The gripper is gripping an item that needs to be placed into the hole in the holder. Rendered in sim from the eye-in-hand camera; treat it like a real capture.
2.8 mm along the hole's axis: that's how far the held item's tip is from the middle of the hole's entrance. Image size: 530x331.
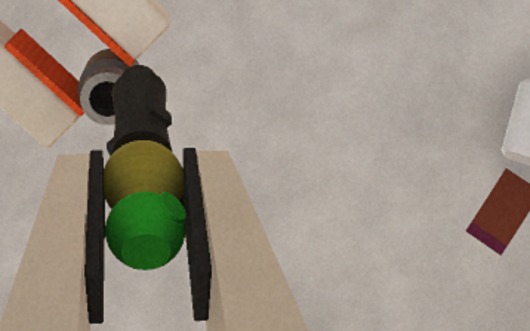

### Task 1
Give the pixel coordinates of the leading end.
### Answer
[138, 79]
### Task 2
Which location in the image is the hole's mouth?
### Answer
[107, 99]
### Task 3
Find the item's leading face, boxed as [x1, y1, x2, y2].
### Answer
[121, 64, 155, 94]
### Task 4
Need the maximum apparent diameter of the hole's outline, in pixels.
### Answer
36
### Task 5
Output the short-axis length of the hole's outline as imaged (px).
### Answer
35
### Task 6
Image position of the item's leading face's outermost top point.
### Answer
[138, 64]
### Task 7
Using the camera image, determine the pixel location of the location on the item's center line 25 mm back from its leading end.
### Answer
[141, 142]
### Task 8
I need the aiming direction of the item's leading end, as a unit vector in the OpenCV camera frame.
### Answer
[-0.01, -0.59, 0.81]
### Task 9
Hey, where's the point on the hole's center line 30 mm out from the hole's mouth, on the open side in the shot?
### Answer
[97, 137]
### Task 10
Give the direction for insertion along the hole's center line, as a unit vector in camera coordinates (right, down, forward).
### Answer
[0.05, -0.33, 0.94]
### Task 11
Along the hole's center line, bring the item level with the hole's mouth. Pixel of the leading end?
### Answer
[139, 77]
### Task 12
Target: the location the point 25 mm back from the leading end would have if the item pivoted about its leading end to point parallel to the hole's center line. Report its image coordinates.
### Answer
[135, 108]
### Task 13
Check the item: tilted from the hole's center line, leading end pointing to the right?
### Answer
no
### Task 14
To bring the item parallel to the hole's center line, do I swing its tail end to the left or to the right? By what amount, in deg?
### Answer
3° left
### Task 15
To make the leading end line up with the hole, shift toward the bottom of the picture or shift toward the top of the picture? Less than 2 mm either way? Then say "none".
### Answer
down
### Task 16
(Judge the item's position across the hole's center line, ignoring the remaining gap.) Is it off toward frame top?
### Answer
Yes
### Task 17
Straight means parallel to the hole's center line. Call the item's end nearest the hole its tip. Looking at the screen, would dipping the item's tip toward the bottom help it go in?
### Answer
Yes
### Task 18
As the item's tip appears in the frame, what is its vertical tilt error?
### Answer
Tip tilted up
